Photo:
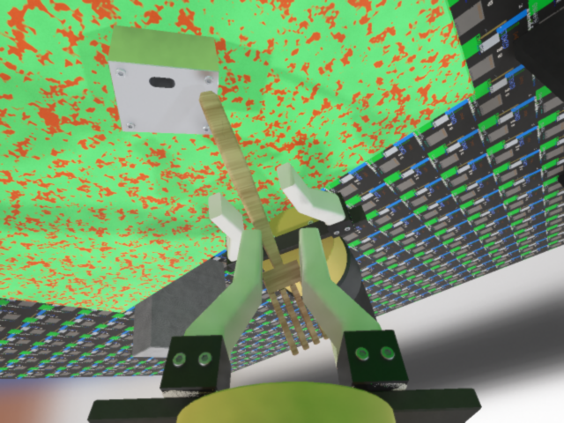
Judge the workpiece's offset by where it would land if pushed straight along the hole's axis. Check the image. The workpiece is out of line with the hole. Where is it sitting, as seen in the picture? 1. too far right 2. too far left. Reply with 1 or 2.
1

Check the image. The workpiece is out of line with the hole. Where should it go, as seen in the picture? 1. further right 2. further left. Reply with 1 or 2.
2

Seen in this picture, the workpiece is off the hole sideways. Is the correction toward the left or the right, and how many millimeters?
Toward the left, 23 mm

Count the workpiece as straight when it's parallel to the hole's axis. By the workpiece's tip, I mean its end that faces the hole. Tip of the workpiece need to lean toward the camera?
No

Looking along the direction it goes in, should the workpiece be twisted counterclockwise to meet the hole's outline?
No.

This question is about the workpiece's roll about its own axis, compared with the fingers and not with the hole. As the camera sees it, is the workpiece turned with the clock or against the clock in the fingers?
with

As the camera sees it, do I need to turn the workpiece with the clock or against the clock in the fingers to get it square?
against

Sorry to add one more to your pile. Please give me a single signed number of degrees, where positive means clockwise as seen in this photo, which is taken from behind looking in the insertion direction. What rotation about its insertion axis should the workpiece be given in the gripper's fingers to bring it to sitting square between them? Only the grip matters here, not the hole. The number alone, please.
-14

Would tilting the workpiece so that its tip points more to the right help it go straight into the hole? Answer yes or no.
yes

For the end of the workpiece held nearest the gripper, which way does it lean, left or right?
right

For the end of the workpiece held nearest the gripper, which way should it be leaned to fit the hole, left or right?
left
